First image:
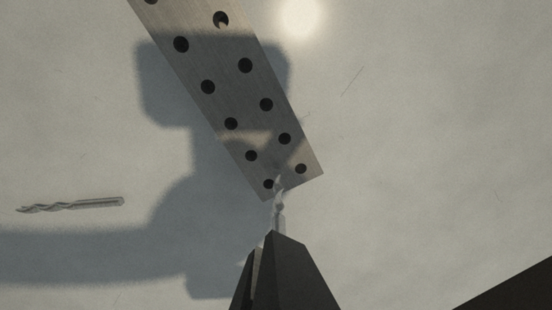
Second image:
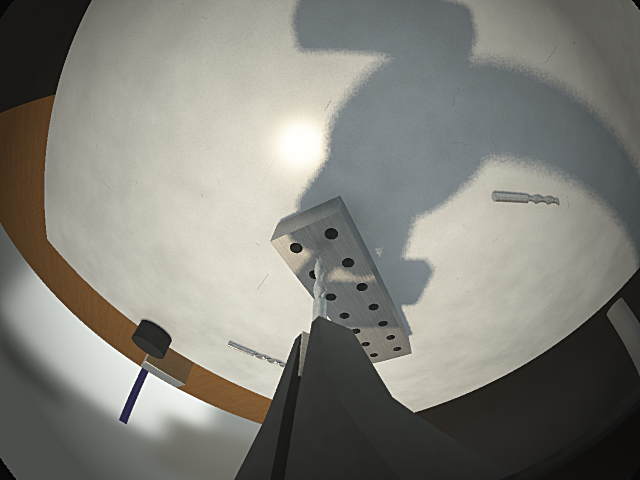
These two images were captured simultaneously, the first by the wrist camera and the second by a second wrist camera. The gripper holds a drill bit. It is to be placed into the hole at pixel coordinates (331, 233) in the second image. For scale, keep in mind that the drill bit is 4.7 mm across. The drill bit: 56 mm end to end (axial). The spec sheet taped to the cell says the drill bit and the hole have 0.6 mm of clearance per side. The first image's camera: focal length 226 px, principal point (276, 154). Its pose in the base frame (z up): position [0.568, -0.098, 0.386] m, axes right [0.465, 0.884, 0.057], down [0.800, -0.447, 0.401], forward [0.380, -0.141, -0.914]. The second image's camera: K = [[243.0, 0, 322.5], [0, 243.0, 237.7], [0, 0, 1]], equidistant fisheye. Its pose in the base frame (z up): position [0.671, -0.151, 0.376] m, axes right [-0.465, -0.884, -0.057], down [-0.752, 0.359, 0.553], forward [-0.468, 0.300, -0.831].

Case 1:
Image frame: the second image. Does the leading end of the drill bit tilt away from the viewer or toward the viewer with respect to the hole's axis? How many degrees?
5 degrees away

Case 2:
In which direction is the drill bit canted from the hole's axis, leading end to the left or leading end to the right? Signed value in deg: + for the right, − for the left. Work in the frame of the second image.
-3

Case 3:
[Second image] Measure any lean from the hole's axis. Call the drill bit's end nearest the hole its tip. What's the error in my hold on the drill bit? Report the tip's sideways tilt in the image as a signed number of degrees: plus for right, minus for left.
-3°

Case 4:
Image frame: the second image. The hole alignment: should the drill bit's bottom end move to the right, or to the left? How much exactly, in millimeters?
3.9 mm right

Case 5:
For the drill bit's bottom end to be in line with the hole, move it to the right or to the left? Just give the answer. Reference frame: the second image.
Right

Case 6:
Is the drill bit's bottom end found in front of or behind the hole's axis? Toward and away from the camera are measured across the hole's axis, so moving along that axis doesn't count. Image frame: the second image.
Behind

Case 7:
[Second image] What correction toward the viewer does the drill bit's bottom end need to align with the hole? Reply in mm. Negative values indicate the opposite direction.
8.8
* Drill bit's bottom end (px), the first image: (278, 171)
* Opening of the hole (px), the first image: (268, 184)
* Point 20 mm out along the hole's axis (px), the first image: (270, 208)
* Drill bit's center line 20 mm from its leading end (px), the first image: (278, 198)
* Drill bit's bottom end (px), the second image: (320, 252)
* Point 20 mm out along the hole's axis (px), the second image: (329, 263)
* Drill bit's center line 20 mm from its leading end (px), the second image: (320, 281)
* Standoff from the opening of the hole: 2.4 mm
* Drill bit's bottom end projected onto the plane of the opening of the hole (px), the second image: (321, 249)
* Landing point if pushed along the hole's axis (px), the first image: (277, 168)

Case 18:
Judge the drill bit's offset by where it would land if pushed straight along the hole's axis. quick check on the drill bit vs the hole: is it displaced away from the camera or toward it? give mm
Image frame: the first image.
toward the camera, 8.1 mm

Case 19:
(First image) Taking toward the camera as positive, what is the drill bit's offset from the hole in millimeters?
8.1 mm

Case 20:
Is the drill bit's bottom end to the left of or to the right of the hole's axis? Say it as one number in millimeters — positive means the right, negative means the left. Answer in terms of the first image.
5.1

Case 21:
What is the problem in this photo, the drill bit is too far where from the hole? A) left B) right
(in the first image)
B
